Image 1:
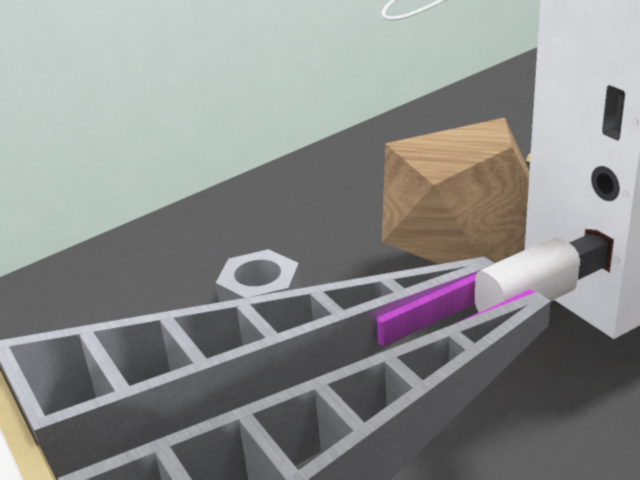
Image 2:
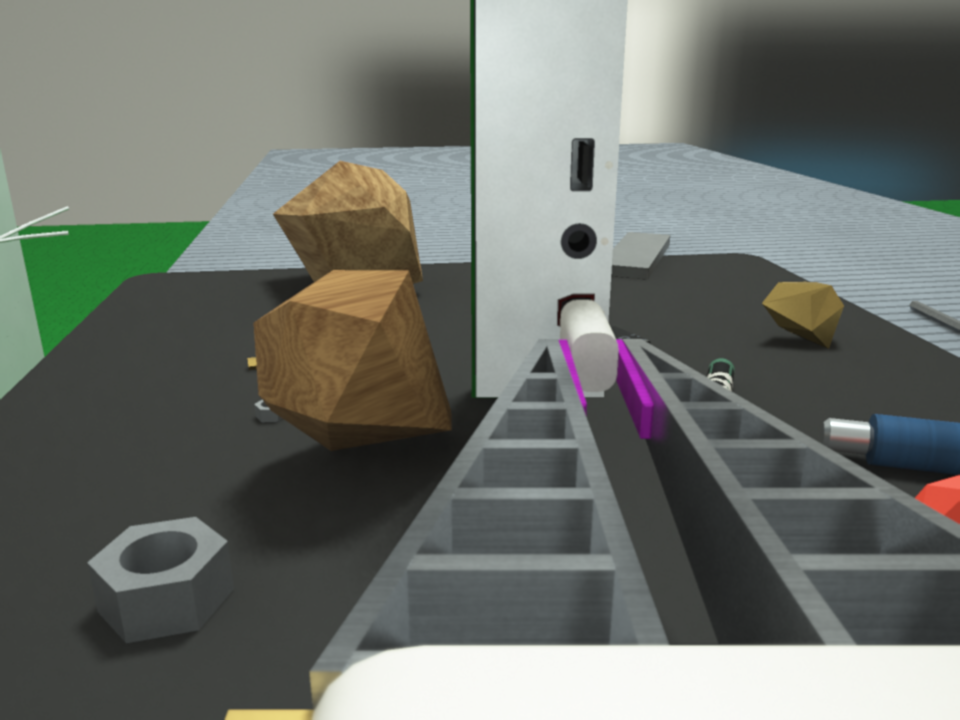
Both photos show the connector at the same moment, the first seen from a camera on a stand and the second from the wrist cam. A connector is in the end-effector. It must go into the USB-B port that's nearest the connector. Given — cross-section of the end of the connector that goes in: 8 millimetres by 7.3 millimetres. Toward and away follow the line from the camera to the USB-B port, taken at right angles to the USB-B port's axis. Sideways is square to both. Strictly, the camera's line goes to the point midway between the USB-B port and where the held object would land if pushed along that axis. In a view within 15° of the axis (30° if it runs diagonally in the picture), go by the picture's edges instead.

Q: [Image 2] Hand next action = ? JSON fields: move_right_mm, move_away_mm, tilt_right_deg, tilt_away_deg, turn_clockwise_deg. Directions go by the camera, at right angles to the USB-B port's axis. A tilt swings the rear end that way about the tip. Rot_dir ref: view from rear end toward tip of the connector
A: {"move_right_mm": 0.0, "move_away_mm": 0.0, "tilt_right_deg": 0, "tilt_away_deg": 0, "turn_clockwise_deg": 0}
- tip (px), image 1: (597, 248)
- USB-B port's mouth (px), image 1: (597, 248)
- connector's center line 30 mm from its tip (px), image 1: (512, 287)
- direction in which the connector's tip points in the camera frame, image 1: [0.85, -0.33, 0.41]
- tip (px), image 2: (575, 312)
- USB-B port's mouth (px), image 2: (575, 312)
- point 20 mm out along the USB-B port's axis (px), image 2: (584, 336)
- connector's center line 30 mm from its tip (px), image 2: (590, 351)
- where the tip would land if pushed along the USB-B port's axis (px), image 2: (575, 312)
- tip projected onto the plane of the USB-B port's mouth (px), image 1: (597, 248)
